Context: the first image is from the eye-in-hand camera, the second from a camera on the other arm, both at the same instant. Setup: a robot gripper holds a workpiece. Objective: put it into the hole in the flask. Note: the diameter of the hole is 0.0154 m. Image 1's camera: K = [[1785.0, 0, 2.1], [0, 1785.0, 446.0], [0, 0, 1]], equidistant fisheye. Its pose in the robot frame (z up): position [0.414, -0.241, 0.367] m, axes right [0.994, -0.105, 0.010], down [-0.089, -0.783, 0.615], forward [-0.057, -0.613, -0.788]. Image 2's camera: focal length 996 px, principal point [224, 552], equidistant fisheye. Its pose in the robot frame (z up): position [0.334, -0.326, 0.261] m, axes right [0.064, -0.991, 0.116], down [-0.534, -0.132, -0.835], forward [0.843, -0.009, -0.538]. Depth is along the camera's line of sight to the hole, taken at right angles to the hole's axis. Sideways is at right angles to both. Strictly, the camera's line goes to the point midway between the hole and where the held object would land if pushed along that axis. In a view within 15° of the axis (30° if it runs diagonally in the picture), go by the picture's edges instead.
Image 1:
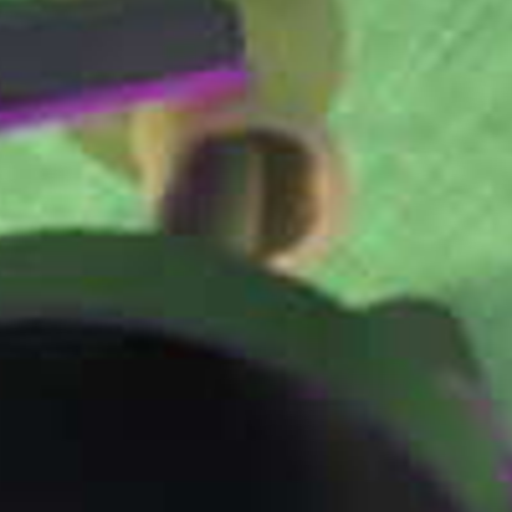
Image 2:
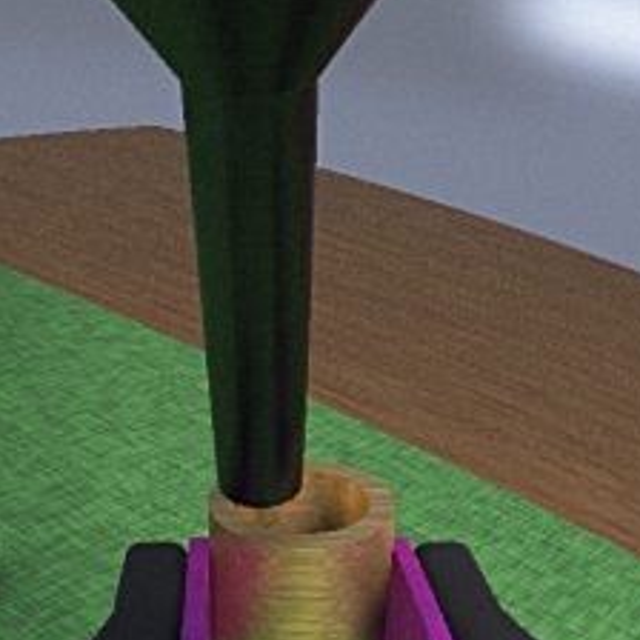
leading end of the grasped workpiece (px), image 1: [217, 175]
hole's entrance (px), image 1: [252, 196]
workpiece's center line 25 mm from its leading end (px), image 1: [191, 280]
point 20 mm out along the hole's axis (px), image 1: [284, 278]
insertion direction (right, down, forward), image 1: [-0.02, -0.51, 0.86]
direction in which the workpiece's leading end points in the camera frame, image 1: [0.20, -0.50, 0.84]
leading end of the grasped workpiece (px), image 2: [260, 480]
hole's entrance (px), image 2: [301, 500]
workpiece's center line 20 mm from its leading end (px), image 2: [256, 316]
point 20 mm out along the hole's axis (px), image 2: [306, 329]
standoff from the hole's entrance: 4.4 mm
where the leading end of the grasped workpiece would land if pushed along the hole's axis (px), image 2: [259, 516]
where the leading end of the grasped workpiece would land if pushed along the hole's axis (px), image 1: [211, 159]
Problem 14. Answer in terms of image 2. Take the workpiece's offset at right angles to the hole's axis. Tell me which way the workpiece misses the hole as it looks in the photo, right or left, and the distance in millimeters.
Left, 4.6 millimeters
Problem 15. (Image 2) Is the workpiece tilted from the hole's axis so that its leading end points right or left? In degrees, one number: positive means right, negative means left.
1.1
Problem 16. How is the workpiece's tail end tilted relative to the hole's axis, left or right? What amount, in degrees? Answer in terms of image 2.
1.1° left
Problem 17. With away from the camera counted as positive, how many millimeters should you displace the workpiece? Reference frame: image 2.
4.1 mm
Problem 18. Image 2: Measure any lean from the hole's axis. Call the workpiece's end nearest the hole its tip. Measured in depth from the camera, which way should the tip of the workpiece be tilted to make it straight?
Toward the camera
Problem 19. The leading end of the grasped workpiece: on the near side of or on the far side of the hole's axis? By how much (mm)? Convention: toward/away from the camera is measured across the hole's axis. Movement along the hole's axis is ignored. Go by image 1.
5.5 mm to the near side
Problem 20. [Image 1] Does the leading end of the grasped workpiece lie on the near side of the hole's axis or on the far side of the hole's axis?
near side
